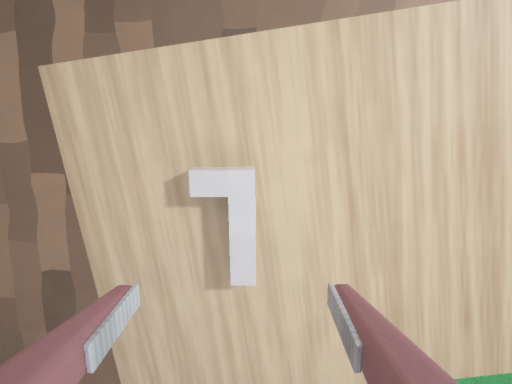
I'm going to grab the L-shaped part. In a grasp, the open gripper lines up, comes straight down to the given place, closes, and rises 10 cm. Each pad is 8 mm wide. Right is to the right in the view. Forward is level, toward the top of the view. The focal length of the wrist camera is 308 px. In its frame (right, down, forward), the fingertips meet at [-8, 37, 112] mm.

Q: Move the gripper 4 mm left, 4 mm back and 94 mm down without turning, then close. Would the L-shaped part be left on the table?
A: Yes
